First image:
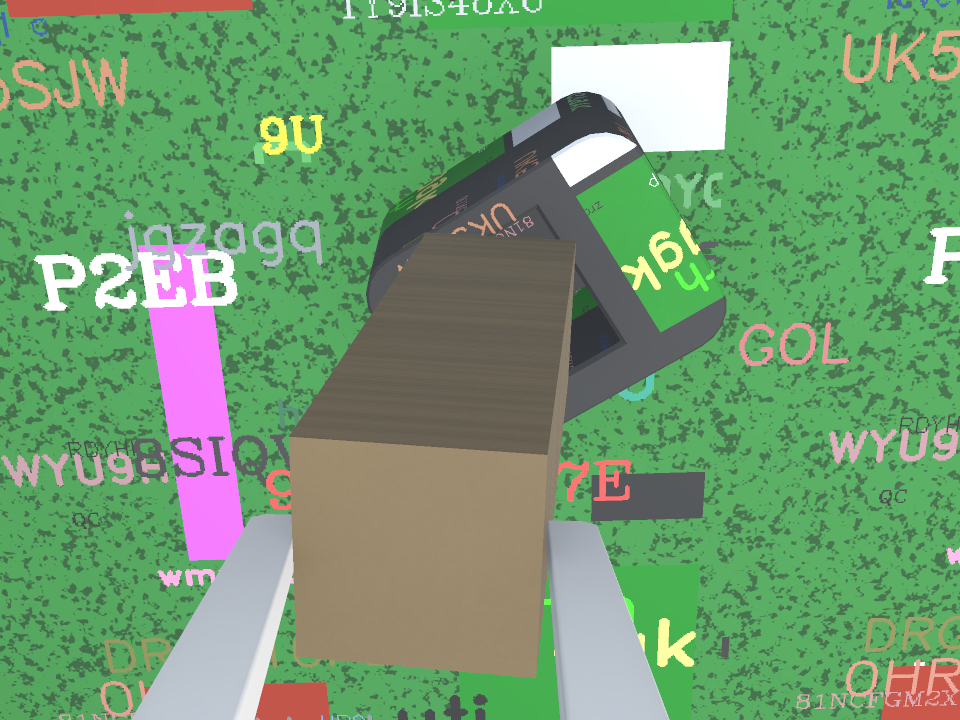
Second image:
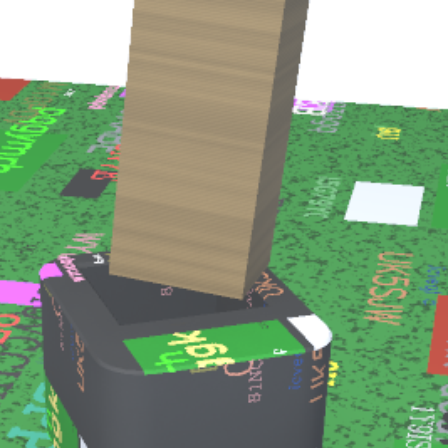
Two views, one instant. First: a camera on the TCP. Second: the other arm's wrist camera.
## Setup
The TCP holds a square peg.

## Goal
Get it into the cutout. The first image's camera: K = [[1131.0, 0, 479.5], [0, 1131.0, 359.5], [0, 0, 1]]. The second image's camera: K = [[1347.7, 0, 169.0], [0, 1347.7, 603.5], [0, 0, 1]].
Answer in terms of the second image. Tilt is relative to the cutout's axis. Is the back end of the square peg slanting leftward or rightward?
It slants rightward.

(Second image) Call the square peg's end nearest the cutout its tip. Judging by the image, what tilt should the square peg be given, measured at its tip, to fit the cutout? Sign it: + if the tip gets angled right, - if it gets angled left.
5.9°

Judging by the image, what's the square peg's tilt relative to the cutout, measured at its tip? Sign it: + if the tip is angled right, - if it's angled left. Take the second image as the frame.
-5.9°

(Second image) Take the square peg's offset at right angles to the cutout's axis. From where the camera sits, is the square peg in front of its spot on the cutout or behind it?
behind

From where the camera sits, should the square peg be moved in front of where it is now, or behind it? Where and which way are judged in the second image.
in front

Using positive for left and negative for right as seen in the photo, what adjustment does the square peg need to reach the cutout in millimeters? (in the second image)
+4.7 mm

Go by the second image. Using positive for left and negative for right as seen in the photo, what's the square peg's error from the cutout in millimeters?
-4.7 mm

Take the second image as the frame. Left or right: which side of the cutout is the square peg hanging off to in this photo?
right

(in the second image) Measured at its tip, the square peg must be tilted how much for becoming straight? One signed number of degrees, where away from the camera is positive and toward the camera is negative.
+5.5°

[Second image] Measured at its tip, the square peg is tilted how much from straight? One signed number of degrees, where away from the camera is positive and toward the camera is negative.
-5.5°
